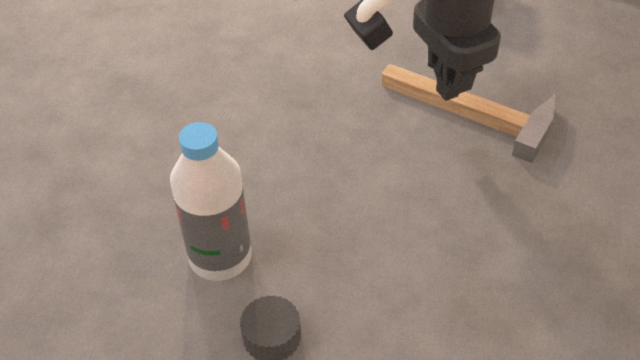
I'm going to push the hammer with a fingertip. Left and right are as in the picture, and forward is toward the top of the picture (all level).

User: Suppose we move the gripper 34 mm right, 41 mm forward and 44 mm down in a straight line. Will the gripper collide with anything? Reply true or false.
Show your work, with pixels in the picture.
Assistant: Path of the gripper's tip: [447, 93] to [470, 97]
Height above the table: 51 mm to 7 mm
After 54 mm, a finger hits the hammer at [470, 93].
Answer: true
